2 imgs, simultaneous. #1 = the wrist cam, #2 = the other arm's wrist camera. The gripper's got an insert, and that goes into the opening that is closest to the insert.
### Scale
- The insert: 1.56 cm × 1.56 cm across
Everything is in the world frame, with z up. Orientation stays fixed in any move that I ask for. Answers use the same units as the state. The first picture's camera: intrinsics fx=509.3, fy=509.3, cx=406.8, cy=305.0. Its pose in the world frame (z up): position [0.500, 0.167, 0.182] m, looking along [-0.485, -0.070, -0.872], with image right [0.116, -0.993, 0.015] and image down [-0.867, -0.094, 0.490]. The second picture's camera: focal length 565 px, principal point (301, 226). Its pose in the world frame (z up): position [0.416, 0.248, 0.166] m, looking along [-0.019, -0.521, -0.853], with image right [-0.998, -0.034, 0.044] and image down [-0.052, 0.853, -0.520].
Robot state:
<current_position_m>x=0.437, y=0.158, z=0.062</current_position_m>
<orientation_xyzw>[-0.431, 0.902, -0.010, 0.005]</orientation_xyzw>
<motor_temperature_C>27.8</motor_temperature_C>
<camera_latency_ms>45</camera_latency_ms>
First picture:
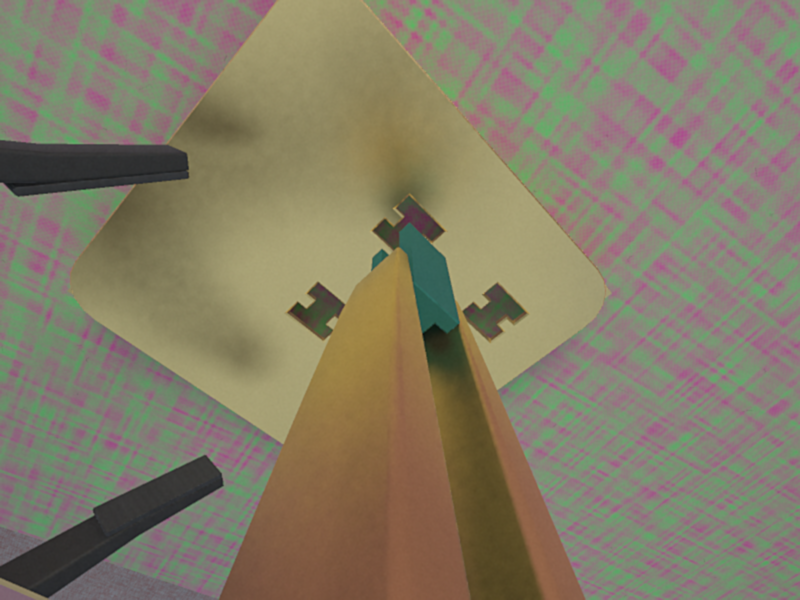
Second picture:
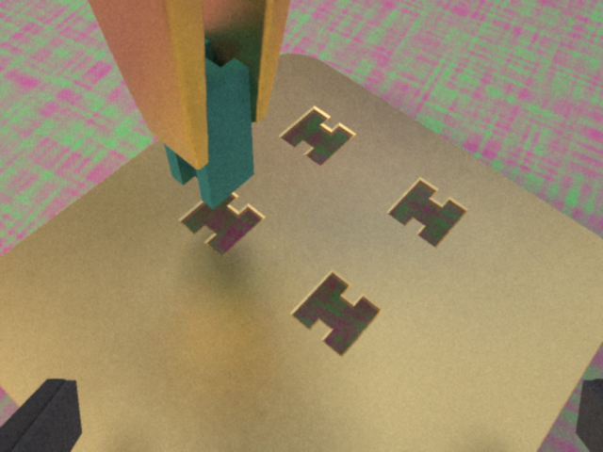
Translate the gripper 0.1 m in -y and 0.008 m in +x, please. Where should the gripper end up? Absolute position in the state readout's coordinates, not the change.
x=0.445, y=0.058, z=0.062
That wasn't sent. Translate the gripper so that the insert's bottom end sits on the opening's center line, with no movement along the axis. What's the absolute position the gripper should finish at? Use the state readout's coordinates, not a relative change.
x=0.437, y=0.158, z=0.062
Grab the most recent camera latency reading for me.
45 ms
